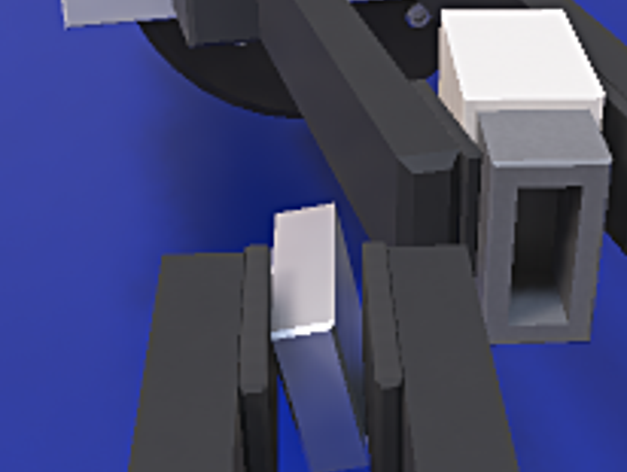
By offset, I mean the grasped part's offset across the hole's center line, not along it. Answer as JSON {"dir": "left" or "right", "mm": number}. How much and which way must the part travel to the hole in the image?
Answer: {"dir": "right", "mm": 22.2}
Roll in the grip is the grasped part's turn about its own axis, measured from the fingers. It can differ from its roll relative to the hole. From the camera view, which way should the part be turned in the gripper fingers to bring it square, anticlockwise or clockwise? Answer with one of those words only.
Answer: clockwise
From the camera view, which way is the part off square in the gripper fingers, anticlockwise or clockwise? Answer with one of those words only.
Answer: anticlockwise
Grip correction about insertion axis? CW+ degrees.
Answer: +11°
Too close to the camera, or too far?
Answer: Too close.
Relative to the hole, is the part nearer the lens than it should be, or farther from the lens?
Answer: Nearer
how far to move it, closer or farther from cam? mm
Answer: farther, 4.5 mm
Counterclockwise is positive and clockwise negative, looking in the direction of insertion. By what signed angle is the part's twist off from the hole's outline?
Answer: +11°
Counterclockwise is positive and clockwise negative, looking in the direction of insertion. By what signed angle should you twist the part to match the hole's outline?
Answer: -11°
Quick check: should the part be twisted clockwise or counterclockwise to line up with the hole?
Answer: clockwise
